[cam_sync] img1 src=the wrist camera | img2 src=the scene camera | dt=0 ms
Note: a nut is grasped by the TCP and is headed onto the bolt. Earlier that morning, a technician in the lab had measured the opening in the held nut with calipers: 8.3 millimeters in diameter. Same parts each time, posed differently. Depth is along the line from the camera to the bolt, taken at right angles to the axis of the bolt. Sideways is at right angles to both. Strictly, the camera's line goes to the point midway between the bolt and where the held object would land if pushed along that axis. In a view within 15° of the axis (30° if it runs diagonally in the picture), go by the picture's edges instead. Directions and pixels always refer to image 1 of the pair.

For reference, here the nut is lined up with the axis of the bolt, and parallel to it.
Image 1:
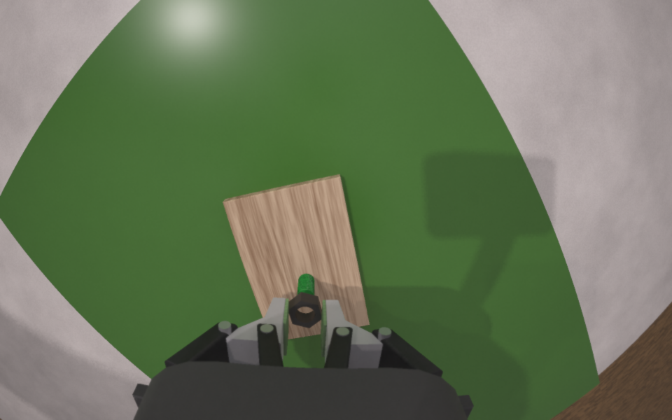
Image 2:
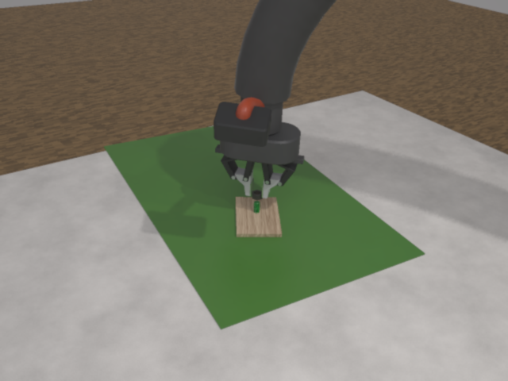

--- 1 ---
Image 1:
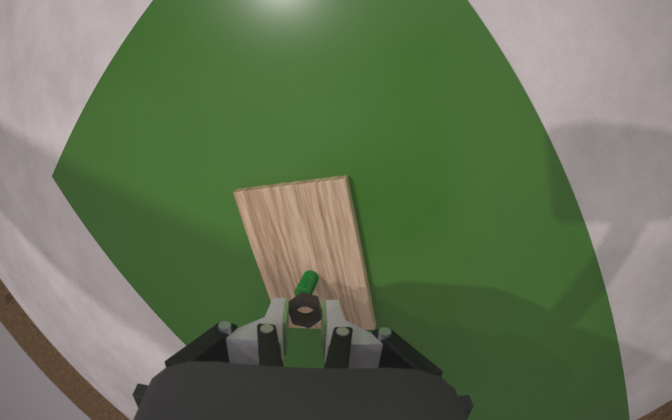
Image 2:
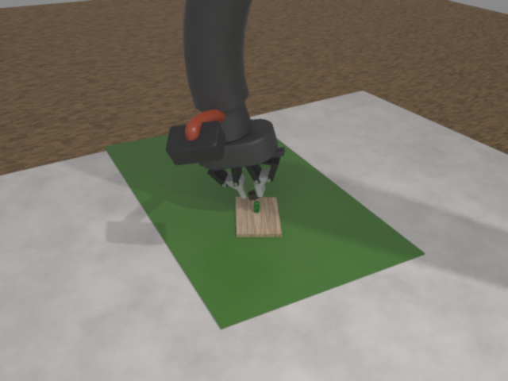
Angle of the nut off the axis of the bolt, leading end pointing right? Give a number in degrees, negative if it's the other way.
-13
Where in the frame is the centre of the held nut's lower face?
(305, 305)
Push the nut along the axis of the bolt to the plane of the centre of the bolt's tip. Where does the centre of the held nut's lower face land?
(310, 296)
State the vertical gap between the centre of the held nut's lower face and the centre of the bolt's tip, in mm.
6.6

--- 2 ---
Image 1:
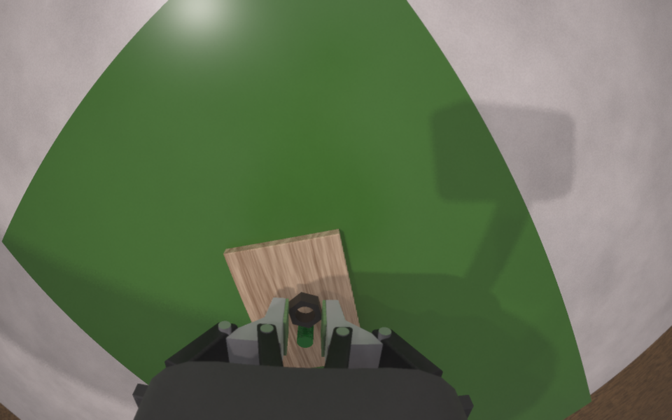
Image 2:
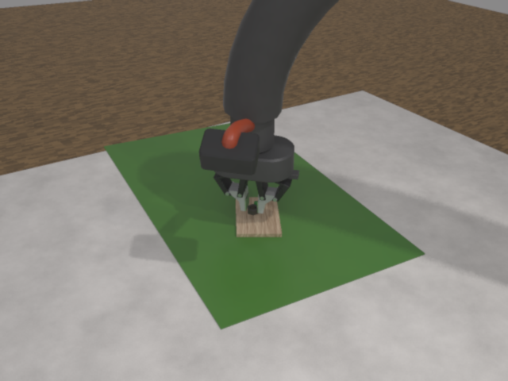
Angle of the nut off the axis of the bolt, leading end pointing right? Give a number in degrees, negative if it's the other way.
-1
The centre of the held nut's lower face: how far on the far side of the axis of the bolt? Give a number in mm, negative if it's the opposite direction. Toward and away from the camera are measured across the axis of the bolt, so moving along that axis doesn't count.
-23.7
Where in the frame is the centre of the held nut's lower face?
(305, 305)
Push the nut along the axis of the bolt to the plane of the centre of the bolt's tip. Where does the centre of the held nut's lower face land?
(305, 304)
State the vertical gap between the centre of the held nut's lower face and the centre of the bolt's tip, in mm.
0.6
